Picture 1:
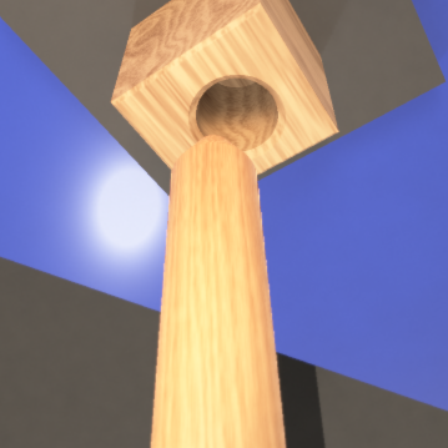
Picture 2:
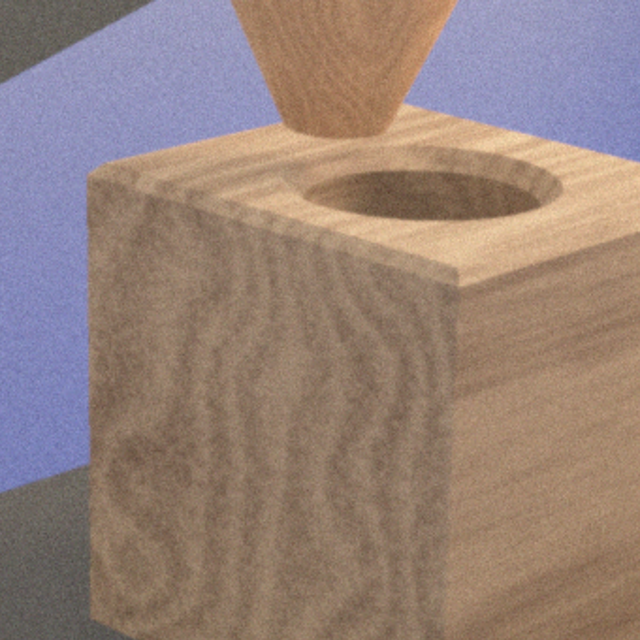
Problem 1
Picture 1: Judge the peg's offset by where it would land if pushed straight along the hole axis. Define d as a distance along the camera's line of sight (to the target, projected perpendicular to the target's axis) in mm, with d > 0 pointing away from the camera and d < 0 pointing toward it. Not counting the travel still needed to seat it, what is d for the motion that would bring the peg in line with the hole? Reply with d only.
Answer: -7.2

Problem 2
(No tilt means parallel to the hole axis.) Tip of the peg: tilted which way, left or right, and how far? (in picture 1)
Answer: 2° to the left

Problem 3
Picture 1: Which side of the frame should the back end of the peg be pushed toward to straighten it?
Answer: Left

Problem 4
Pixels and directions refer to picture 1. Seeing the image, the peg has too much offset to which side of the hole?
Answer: The left

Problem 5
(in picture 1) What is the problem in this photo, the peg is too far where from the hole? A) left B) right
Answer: A

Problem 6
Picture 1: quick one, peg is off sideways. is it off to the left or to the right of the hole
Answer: to the left
